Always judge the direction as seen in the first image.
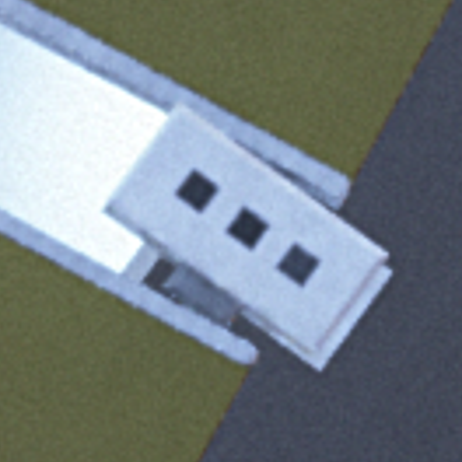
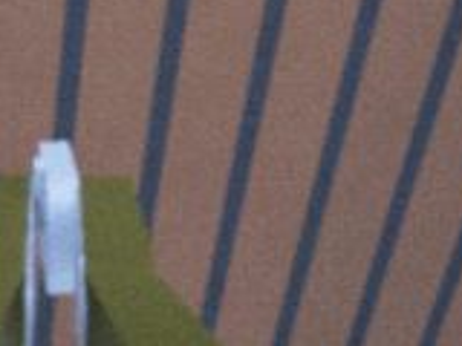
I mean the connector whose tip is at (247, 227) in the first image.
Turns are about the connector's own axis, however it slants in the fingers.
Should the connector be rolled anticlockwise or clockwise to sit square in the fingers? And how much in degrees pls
anticlockwise, 7.4°

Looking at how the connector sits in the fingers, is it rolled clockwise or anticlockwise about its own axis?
clockwise

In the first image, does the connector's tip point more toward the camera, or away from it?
toward
